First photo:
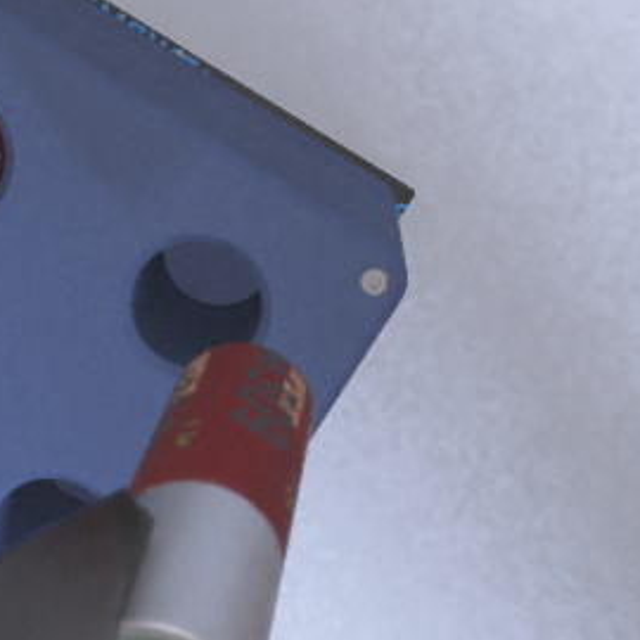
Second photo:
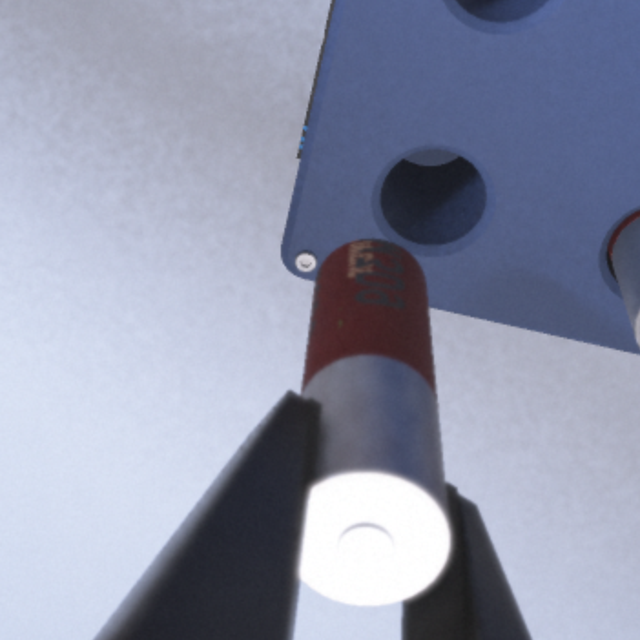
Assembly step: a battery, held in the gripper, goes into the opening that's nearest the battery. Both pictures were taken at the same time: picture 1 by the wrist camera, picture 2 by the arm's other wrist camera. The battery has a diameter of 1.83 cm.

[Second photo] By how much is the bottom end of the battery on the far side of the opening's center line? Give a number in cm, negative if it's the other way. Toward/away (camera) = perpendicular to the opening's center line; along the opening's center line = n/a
-0.08
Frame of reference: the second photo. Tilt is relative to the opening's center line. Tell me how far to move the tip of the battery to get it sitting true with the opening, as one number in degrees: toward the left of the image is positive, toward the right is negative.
-2°
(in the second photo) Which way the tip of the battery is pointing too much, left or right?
It points too much to the left.
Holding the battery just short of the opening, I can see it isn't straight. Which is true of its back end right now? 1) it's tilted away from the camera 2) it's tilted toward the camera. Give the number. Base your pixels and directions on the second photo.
2
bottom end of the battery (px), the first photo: (243, 408)
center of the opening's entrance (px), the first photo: (195, 308)
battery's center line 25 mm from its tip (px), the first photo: (213, 498)
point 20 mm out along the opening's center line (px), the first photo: (179, 346)
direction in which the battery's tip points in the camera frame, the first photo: [0.05, -0.27, 0.96]
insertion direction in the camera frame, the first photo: [-0.01, -0.20, 0.98]
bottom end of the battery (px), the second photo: (370, 289)
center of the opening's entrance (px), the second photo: (433, 202)
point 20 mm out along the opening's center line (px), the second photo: (434, 253)
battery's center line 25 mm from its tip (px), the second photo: (369, 364)
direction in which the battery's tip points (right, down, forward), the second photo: [0.07, -0.46, 0.89]
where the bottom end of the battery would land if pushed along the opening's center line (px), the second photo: (377, 198)
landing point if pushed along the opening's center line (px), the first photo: (259, 334)
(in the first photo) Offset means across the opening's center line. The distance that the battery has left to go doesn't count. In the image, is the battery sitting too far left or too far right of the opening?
Right
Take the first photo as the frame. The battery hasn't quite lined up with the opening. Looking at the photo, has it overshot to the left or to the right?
It has overshot to the right.
